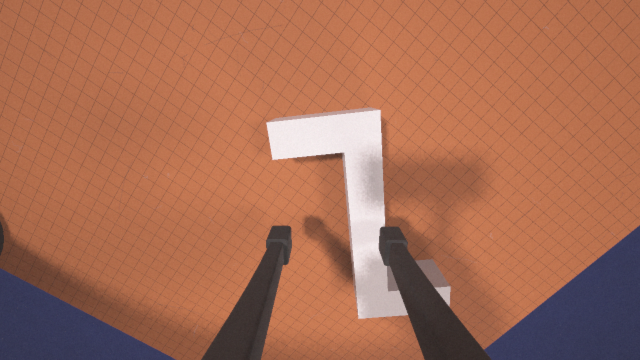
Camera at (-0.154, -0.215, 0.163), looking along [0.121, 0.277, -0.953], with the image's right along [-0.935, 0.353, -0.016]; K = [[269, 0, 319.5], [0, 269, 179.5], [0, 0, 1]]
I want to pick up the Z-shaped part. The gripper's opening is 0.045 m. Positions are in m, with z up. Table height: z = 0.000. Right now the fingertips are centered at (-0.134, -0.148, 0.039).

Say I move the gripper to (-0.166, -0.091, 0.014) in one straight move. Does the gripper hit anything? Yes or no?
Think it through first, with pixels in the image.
Path of the gripper's tip: (335, 237) to (409, 274)
Height above the table: 0.039 m to 0.014 m
After 0.049 m, a finger hits the Z-shaped part at (353, 257).
Answer: Yes
